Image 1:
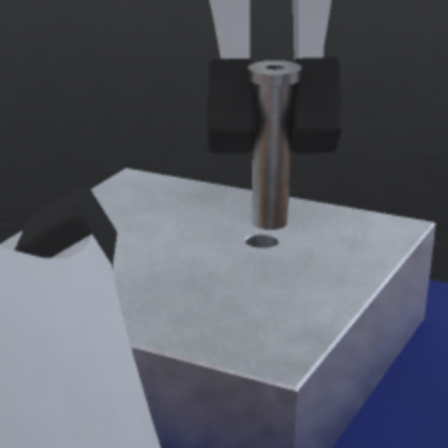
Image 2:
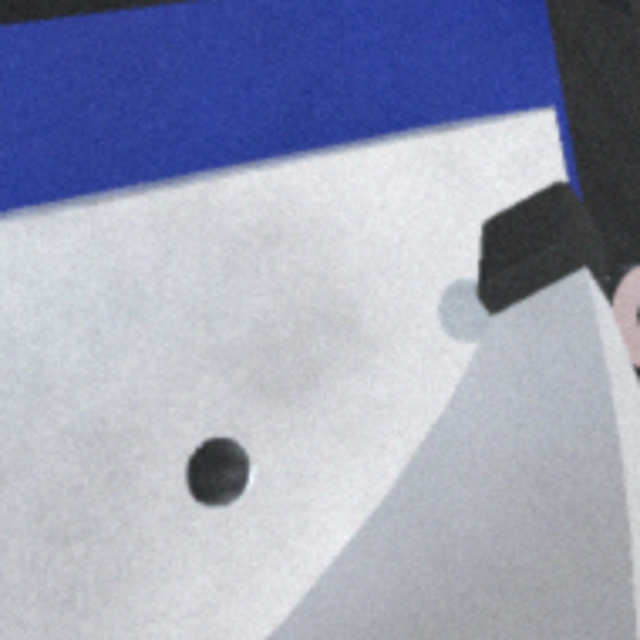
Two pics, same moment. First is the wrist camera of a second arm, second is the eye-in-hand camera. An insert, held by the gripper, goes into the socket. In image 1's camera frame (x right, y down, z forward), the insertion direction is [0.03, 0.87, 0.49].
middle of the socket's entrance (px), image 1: (262, 240)
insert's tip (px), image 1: (269, 222)
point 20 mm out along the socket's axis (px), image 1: (264, 155)
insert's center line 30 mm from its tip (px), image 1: (274, 68)
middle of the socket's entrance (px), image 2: (220, 472)
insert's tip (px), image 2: (466, 309)
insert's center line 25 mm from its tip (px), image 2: (615, 315)
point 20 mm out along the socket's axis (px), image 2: (308, 494)
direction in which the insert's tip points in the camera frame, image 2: [-0.58, 0.06, 0.81]
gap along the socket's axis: 16.0 mm
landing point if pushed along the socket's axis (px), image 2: (389, 307)
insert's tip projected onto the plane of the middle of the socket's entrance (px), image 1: (267, 295)
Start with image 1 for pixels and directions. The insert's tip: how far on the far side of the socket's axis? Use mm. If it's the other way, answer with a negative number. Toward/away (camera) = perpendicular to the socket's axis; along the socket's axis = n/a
-27.3
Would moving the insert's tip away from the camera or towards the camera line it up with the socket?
away
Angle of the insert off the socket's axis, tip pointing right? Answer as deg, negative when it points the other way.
0
